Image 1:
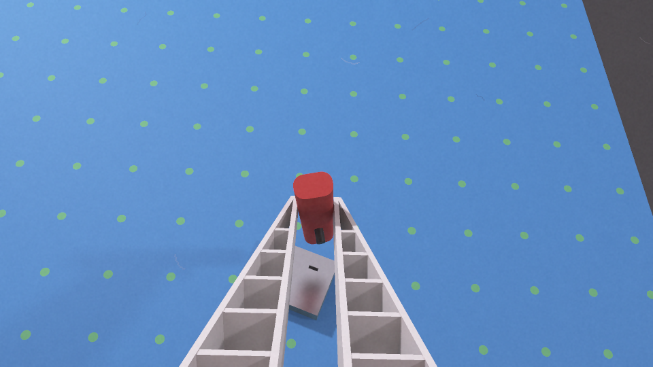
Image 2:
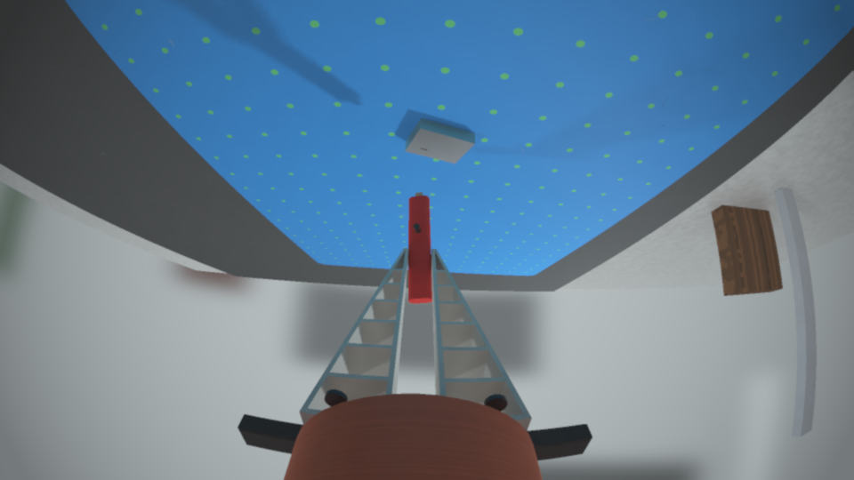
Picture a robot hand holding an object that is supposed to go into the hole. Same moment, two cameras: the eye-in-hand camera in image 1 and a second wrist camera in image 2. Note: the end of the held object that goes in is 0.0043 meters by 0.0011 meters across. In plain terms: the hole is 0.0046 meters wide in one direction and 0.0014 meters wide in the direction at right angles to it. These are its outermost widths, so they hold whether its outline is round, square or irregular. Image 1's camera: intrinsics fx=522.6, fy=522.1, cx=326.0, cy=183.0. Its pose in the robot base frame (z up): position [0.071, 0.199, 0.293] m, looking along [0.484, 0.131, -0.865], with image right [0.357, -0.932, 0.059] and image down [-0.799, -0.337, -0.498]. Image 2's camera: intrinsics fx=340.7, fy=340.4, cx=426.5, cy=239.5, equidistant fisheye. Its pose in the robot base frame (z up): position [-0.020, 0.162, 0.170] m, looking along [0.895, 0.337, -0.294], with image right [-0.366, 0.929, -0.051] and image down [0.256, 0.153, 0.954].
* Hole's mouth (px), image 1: (313, 268)
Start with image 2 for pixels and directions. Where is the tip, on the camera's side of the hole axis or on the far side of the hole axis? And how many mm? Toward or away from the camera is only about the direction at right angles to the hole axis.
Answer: Far side, 4 mm
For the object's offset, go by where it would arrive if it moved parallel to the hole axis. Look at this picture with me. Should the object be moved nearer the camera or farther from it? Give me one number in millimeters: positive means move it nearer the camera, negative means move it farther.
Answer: +4 mm
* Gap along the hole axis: 30 mm
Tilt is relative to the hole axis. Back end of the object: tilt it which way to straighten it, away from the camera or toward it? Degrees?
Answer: Away from the camera, 11°
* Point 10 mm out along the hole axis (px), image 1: (314, 260)
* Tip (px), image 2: (419, 192)
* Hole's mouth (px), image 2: (423, 149)
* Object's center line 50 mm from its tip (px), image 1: (315, 203)
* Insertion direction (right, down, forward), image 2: [0.05, -0.95, 0.29]
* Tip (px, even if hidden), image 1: (318, 236)
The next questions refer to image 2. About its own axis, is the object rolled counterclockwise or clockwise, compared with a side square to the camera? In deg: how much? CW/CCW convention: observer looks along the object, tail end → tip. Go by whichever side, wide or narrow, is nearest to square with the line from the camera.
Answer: Unclear from this view: probably between 39 degrees clockwise and 27 degrees counterclockwise. I'd look again from closer, or from another side.
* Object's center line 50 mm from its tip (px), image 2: (420, 266)
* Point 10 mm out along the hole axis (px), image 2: (422, 162)
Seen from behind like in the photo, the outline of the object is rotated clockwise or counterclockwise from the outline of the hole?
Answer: counterclockwise
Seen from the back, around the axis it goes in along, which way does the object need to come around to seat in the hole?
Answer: Clockwise
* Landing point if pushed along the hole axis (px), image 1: (316, 261)
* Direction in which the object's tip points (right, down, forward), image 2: [-0.02, -0.88, 0.47]
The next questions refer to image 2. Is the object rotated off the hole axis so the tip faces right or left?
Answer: Left
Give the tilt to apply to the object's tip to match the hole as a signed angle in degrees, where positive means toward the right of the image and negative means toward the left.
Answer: +4°
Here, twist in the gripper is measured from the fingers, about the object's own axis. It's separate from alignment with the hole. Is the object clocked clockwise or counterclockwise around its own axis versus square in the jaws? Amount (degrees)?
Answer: Hard to tell from this view: somewhere between 9 degrees clockwise and 20 degrees counterclockwise. A closer look or another angle would help.
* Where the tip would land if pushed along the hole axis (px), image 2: (421, 152)
